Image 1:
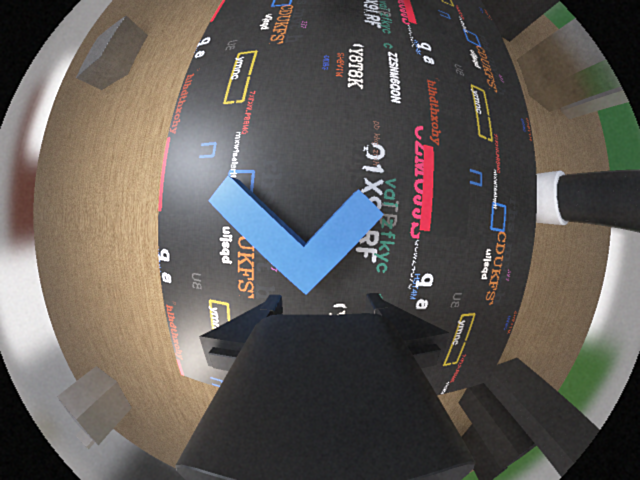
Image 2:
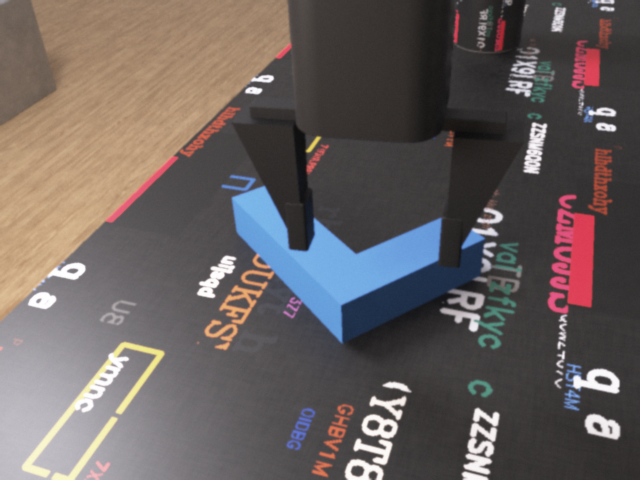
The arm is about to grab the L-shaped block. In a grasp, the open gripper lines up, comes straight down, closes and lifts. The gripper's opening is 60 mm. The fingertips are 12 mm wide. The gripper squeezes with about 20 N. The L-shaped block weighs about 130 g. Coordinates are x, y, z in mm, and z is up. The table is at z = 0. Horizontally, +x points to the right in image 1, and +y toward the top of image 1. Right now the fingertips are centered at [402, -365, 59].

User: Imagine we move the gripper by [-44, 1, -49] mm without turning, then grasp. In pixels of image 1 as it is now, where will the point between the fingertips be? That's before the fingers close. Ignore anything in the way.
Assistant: [277, 281]

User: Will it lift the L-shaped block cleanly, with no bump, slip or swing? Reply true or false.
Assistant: false

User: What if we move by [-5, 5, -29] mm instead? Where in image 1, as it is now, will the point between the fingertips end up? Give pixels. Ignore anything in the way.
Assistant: [317, 284]

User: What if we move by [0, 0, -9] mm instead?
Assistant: [323, 299]
